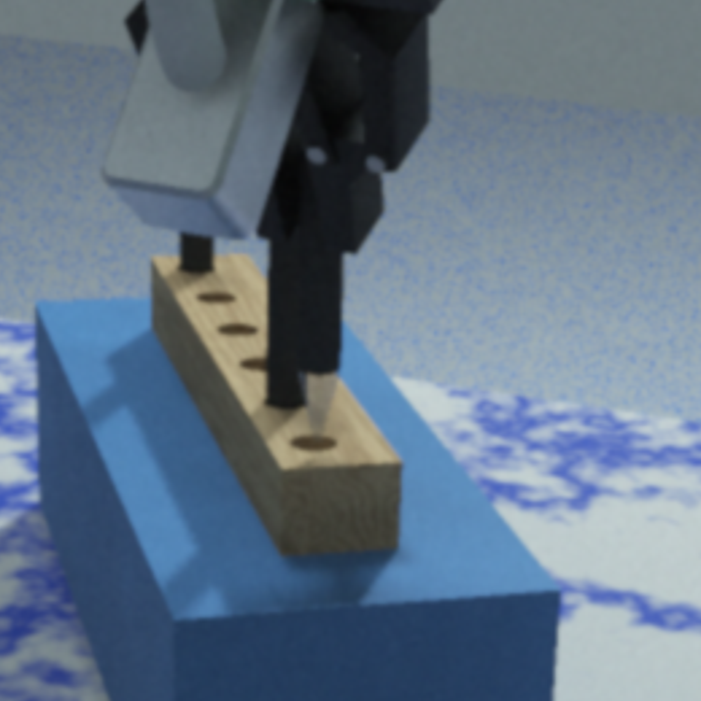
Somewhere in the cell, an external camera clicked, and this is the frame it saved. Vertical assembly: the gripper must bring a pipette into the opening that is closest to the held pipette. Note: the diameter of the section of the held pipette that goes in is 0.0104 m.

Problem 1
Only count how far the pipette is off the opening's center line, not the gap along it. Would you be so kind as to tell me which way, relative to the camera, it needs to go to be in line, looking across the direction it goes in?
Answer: Away from the camera
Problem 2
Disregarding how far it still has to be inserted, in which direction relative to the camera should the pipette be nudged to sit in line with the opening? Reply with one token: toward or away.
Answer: away
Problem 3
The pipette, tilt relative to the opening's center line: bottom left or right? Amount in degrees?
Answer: 0 degrees
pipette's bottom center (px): [317, 441]
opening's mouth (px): [313, 443]
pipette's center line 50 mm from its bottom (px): [321, 250]
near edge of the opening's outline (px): [313, 451]
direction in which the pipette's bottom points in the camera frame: [-0.06, 0.92, 0.38]
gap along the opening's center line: 3.4 mm
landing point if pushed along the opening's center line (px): [317, 453]
